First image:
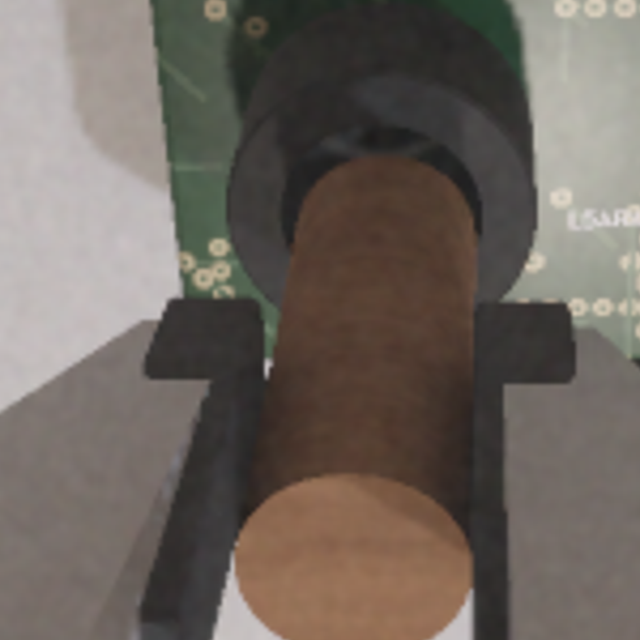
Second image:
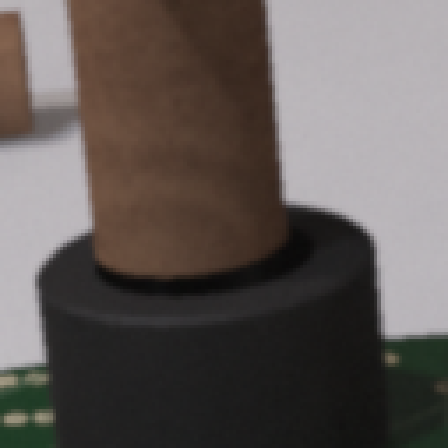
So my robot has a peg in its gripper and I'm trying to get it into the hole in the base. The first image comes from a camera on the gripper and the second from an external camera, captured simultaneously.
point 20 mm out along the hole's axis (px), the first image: [367, 355]
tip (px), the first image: [386, 235]
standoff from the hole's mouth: 1.4 mm
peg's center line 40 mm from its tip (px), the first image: [353, 567]
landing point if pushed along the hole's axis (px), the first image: [386, 226]
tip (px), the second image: [191, 241]
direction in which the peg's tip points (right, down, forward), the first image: [0.01, -0.52, 0.85]
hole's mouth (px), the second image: [204, 257]
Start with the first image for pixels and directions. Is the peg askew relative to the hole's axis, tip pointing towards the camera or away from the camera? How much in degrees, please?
0.0 deg
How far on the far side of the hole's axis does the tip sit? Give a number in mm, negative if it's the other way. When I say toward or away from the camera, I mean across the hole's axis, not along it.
0.8
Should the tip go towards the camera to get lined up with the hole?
yes
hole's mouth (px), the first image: [381, 217]
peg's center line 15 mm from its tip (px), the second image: [170, 36]
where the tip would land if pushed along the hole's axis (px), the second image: [193, 259]
